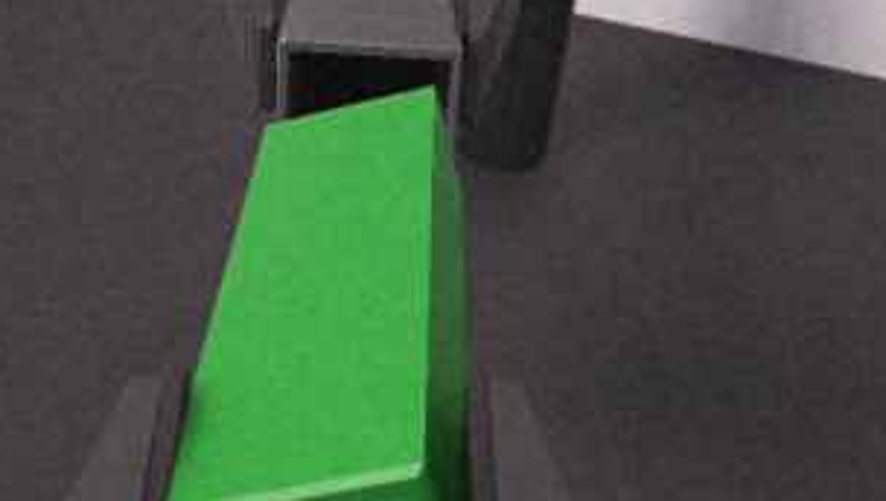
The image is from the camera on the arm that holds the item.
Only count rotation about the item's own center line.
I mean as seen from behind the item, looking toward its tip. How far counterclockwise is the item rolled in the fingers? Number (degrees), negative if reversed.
16

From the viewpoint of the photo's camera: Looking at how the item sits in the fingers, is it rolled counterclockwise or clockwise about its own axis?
counterclockwise
